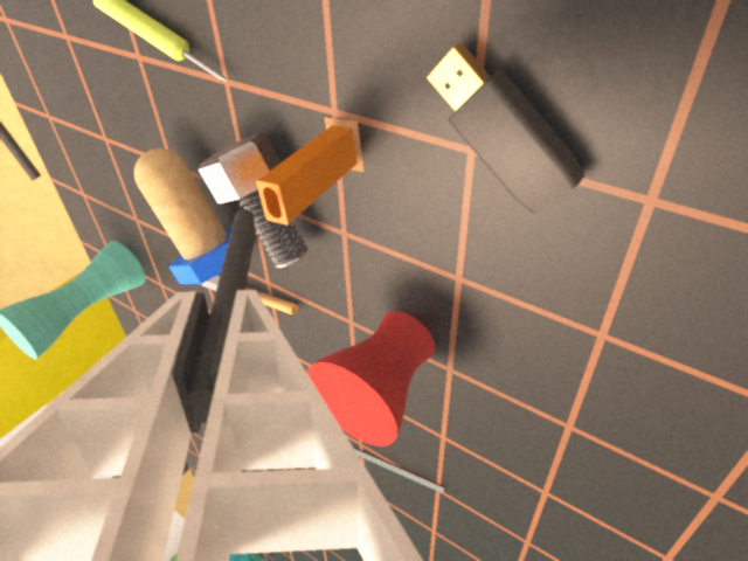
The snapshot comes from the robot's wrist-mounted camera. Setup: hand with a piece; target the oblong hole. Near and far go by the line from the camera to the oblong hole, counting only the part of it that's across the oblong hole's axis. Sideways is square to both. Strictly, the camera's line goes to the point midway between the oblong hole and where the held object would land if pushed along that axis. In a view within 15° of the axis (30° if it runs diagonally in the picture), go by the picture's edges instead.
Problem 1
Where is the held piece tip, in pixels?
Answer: (245, 224)
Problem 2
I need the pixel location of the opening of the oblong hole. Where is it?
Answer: (272, 203)
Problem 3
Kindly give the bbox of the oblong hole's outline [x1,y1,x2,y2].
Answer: [262, 187, 281, 218]
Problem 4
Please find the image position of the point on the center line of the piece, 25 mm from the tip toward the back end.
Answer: (233, 279)
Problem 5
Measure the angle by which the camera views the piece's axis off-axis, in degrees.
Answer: 34
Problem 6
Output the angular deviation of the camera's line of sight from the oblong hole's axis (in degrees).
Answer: 52
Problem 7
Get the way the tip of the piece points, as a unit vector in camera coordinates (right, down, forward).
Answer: [-0.06, -0.62, 0.78]
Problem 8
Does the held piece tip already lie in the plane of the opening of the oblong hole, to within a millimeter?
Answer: No
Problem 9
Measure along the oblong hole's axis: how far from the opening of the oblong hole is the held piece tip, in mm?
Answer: 11.7 mm
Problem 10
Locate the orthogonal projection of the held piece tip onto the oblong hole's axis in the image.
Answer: (246, 223)
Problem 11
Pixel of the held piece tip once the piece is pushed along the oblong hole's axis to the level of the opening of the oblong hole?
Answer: (271, 204)
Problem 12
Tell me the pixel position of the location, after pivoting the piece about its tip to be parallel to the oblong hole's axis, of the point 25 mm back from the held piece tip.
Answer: (182, 275)
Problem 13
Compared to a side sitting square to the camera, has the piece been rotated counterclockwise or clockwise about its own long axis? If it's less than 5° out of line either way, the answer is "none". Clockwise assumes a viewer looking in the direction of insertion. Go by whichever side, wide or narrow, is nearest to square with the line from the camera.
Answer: Counterclockwise
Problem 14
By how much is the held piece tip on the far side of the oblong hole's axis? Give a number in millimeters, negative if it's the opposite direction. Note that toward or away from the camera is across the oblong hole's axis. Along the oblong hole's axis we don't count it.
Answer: 0.6
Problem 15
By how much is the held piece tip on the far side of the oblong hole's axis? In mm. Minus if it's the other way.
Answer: 0.6
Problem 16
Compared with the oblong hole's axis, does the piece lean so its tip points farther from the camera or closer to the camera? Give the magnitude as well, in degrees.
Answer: 27° farther
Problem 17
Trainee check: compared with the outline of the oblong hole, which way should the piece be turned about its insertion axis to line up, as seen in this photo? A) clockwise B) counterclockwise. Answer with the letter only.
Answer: B
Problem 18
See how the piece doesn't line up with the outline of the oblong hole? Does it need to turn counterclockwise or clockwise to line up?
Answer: counterclockwise
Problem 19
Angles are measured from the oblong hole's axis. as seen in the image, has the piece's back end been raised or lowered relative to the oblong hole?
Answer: it's been lowered.
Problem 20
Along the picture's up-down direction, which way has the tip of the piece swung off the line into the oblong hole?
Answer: Upward
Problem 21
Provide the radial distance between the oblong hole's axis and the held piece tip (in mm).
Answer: 0.6
